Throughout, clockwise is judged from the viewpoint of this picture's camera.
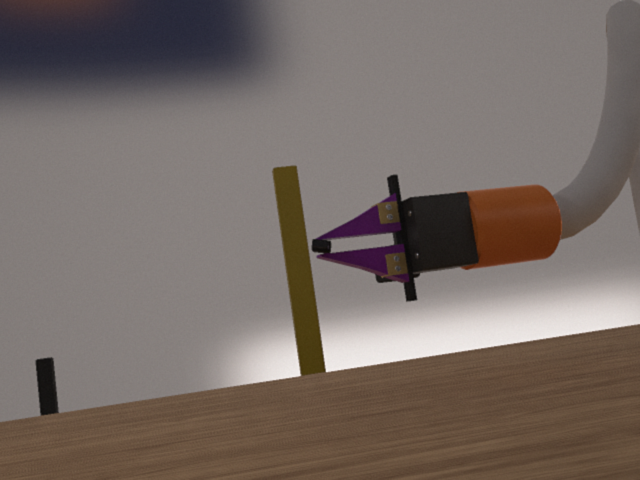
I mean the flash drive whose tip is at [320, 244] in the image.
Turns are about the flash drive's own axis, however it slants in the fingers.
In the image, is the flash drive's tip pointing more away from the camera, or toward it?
Toward
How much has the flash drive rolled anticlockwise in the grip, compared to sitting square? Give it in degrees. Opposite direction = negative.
-15
